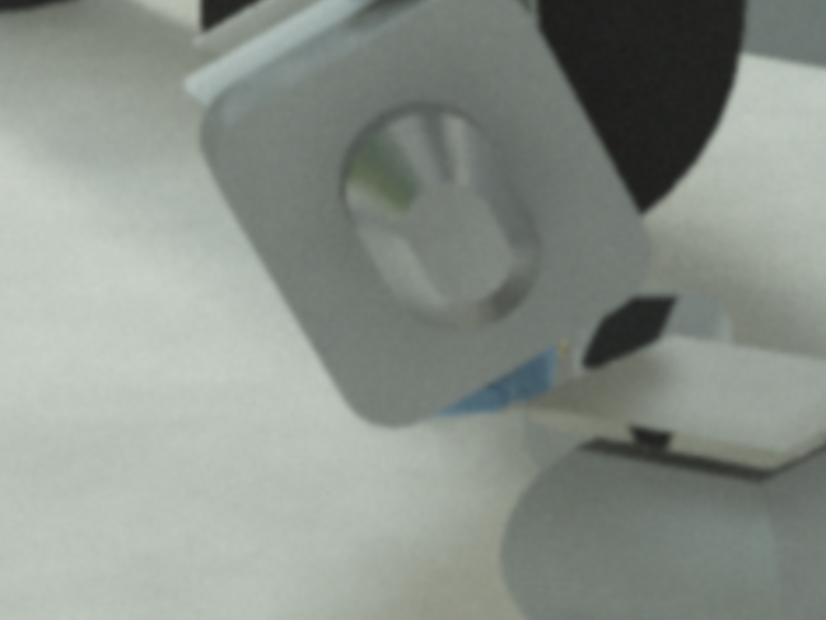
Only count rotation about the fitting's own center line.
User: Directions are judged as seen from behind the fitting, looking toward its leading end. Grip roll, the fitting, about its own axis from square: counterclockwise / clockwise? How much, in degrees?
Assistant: 21° clockwise
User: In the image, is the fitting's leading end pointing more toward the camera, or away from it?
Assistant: toward
